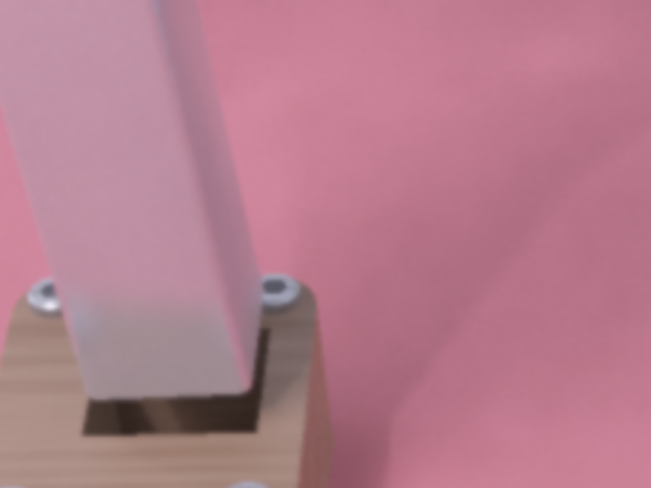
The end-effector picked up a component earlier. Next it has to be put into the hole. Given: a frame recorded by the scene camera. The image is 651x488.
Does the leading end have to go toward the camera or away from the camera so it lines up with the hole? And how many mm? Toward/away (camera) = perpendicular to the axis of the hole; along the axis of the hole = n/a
0.6 mm away
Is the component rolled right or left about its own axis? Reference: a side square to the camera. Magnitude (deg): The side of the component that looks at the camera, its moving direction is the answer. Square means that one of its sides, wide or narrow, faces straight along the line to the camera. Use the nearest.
16° left
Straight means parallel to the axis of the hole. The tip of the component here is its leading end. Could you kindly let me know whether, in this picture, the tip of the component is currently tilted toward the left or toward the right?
The tip is tilted toward the right.
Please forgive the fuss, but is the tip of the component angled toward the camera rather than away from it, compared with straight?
No
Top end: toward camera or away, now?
toward
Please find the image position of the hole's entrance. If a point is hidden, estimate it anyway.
(178, 381)
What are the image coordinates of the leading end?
(176, 340)
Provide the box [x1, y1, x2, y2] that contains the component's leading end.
[85, 283, 264, 399]
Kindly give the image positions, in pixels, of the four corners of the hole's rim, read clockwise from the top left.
(101, 331), (270, 328), (257, 433), (80, 437)
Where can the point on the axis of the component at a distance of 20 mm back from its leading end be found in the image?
(143, 216)
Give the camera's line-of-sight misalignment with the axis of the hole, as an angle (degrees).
53
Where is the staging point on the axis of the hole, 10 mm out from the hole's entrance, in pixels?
(167, 317)
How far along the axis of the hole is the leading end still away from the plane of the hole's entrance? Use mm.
6.8 mm
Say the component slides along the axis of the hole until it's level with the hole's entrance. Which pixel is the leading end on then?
(184, 383)
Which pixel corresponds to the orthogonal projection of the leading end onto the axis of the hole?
(170, 338)
